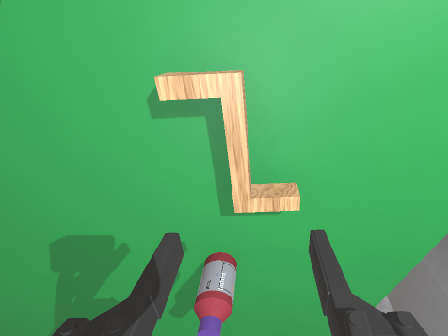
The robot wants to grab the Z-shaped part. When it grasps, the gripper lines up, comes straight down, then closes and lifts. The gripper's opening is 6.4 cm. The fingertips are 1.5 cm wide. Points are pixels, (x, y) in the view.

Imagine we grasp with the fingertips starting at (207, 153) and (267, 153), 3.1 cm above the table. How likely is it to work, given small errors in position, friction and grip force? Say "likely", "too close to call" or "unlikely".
too close to call
